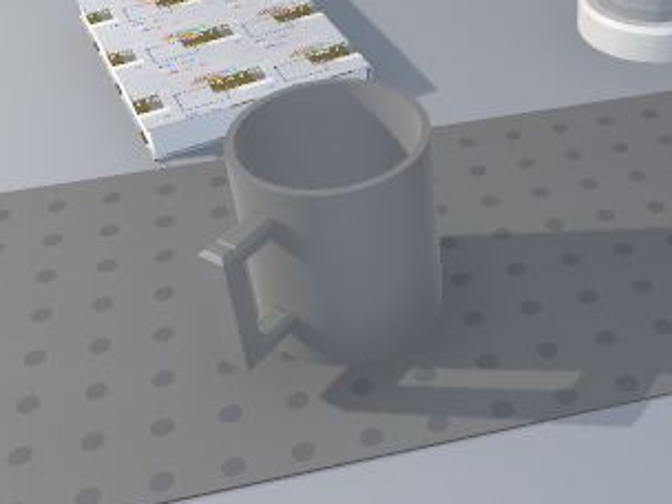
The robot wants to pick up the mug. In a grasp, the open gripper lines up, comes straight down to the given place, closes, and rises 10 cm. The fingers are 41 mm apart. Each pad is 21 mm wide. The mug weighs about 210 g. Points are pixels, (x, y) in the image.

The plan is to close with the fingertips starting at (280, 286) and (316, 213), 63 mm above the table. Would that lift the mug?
Yes.
